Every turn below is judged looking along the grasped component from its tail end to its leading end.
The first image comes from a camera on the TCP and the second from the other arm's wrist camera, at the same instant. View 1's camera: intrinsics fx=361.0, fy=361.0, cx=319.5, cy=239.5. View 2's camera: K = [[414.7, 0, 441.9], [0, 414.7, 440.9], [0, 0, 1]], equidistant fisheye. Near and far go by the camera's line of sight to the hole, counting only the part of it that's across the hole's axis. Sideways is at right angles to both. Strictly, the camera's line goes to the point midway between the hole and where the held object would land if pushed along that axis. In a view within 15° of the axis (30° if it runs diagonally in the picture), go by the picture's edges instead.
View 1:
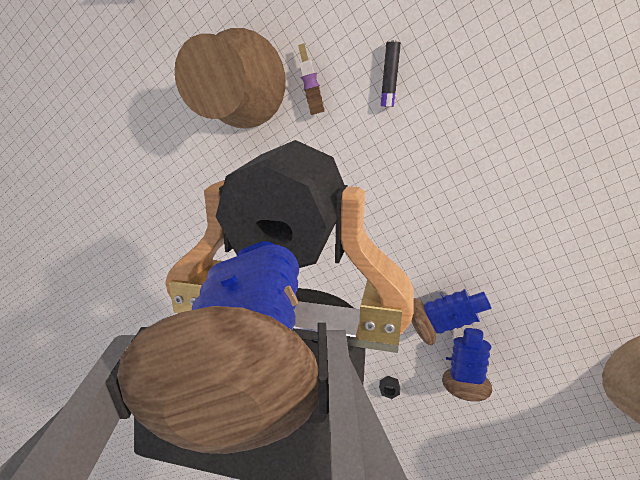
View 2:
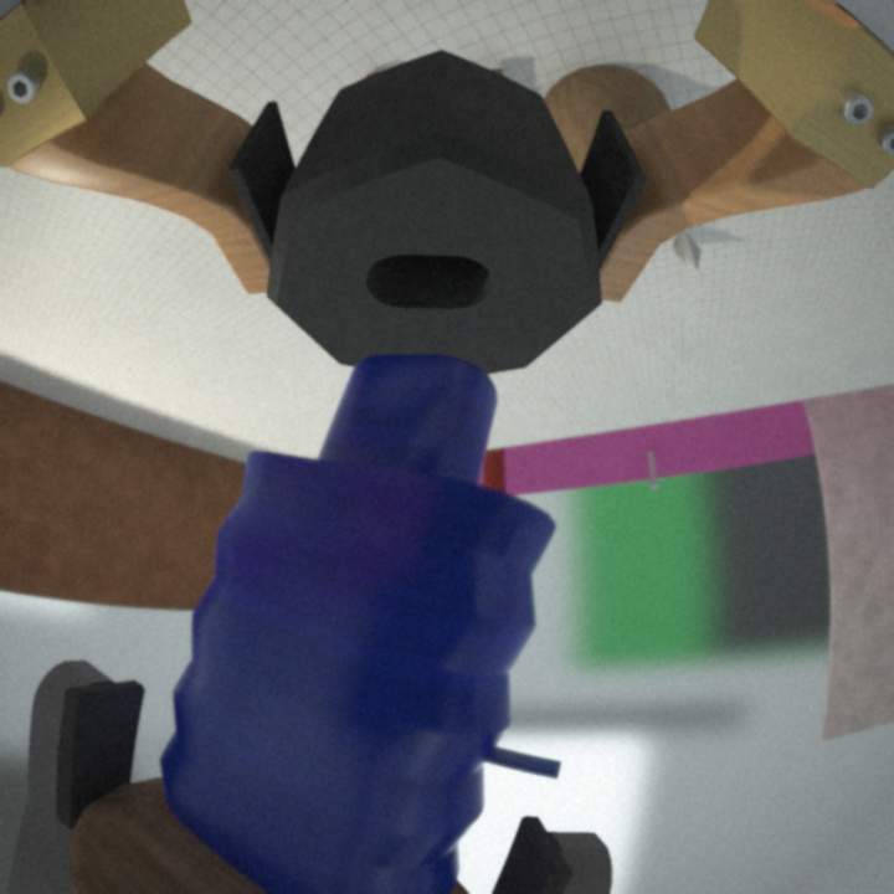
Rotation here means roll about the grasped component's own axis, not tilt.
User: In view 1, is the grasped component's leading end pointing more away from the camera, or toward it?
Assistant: away

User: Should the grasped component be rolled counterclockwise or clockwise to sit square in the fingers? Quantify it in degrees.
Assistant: clockwise, 21°

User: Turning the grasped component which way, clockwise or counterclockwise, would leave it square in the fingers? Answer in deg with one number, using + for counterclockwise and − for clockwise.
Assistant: -21
